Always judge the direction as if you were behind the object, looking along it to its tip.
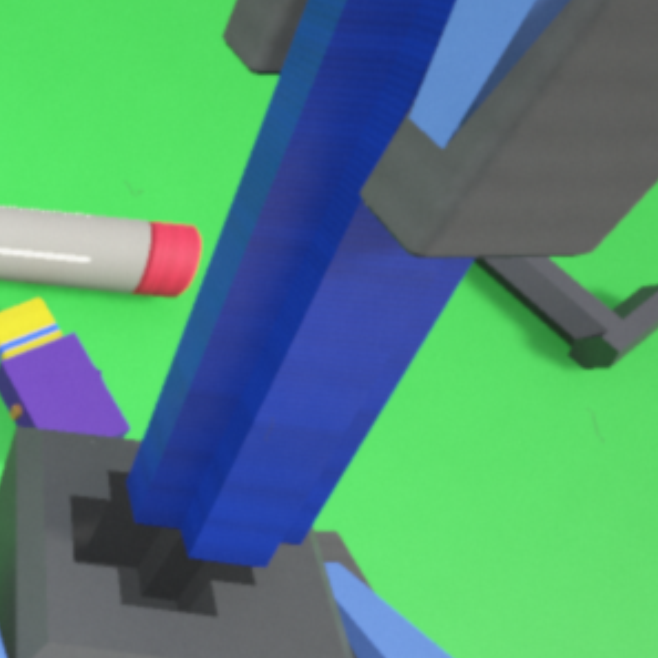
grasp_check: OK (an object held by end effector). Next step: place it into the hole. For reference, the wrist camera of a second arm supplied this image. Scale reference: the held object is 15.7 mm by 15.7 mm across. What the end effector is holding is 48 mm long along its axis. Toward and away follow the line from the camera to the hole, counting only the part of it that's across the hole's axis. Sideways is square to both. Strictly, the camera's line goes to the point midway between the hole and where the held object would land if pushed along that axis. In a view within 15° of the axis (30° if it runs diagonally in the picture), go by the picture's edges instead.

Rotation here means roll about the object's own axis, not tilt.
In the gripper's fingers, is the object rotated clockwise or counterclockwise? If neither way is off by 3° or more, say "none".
clockwise
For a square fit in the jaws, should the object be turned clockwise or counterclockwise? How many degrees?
12° counterclockwise
